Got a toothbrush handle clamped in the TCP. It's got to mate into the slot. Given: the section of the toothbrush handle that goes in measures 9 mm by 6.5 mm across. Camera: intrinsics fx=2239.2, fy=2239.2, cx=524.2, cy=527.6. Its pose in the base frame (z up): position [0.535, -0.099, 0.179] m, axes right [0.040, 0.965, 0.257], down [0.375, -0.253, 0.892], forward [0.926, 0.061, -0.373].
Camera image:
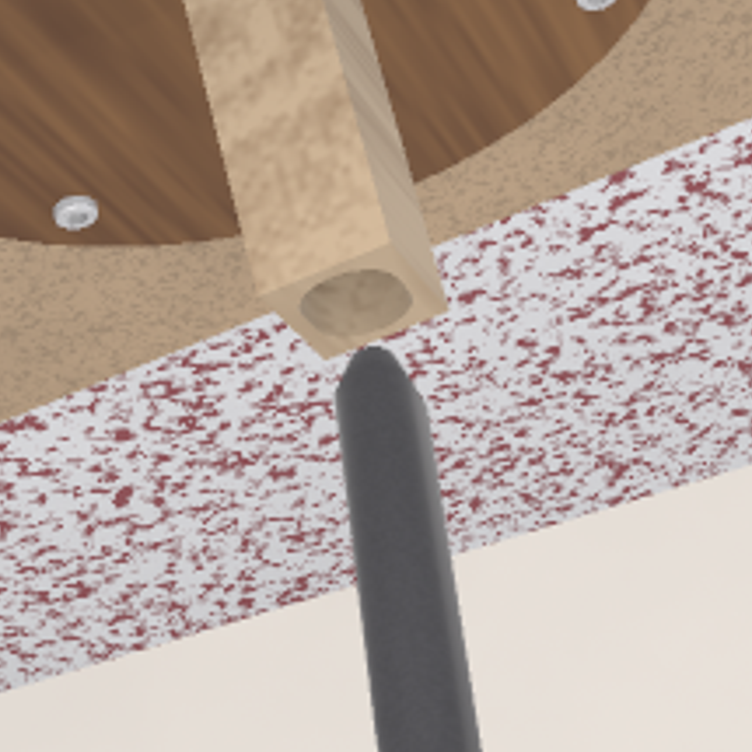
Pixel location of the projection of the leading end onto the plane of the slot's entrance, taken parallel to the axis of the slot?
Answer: [352, 278]

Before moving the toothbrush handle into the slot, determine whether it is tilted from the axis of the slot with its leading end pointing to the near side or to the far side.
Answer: far side

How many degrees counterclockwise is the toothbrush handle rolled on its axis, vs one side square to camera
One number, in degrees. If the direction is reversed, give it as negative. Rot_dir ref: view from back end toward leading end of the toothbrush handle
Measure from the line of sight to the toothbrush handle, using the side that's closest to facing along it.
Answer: 19

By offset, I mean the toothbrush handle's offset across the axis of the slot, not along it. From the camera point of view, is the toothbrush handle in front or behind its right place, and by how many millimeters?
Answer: In front, 4.4 mm

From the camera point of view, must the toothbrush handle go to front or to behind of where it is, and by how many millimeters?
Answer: To behind, 4.4 mm

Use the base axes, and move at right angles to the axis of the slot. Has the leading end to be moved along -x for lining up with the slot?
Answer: no

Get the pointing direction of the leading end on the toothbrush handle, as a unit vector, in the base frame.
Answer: [0.29, 0.09, -0.95]

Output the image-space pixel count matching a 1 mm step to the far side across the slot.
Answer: 5.7

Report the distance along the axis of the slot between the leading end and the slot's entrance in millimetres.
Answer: 8.6 mm

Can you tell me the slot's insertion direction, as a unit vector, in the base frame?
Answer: [0.00, 0.00, -1.00]

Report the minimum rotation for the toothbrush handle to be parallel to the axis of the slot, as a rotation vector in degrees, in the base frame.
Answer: [-5, 17, 0]

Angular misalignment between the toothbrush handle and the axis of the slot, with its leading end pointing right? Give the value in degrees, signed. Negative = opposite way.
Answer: 5

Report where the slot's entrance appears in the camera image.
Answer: [356, 304]

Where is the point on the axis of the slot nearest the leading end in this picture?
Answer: [380, 392]

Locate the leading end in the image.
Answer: [376, 369]

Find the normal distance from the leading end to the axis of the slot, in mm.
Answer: 4.4 mm
